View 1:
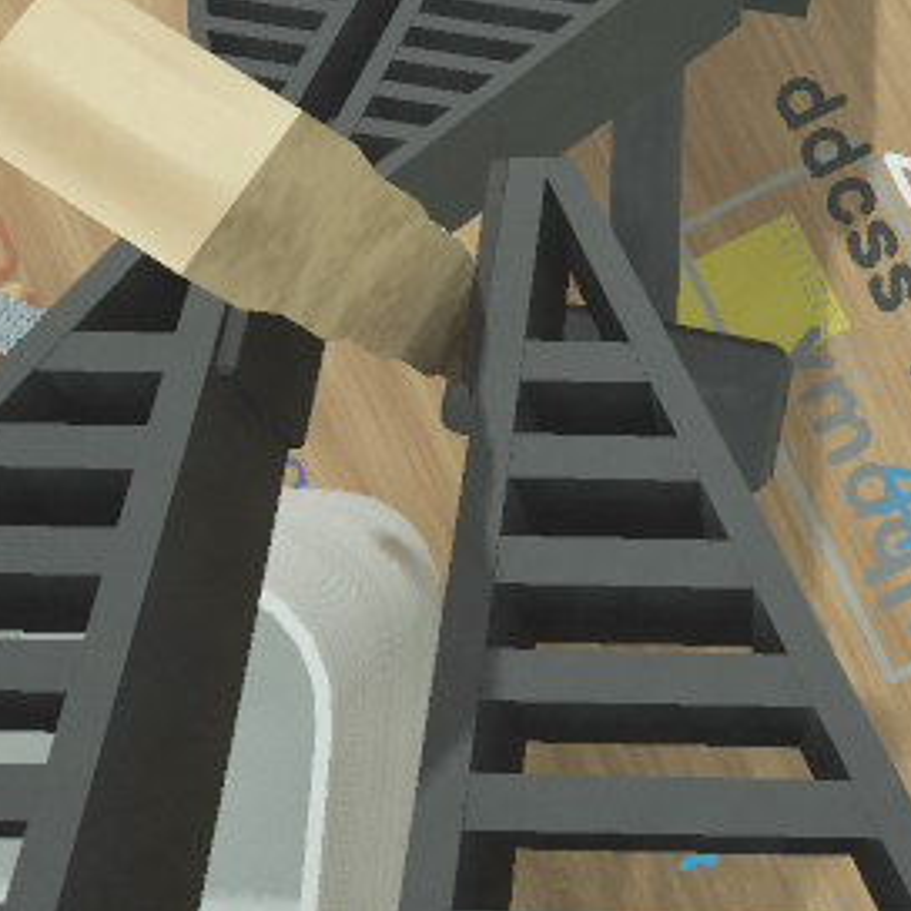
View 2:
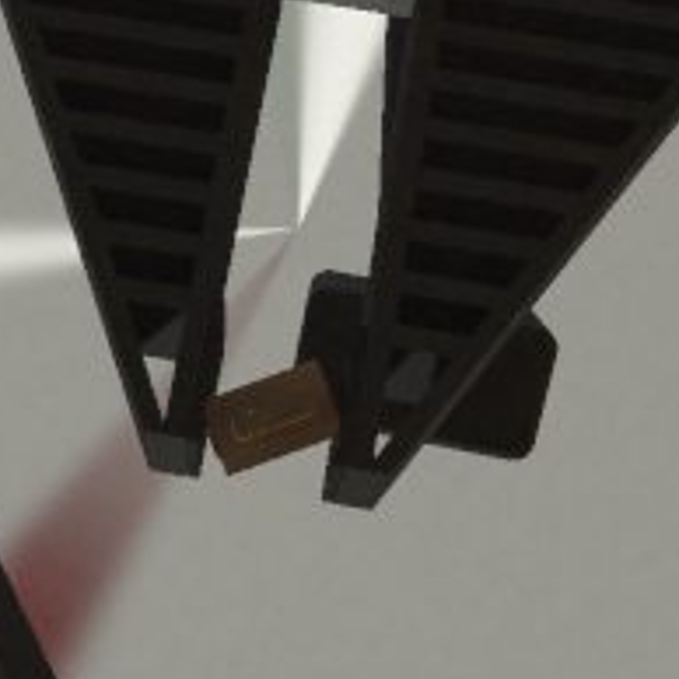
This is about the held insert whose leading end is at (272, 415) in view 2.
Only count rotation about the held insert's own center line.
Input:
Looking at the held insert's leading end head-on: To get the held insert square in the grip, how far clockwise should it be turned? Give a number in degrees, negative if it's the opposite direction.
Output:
30

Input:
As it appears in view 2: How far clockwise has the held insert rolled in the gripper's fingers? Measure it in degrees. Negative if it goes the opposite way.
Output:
-30

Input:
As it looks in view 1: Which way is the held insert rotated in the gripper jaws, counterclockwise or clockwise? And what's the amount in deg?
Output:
30° clockwise

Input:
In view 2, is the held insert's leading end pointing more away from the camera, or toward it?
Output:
toward

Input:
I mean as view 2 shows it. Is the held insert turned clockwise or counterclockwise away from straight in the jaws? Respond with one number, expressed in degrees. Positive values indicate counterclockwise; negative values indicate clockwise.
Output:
30
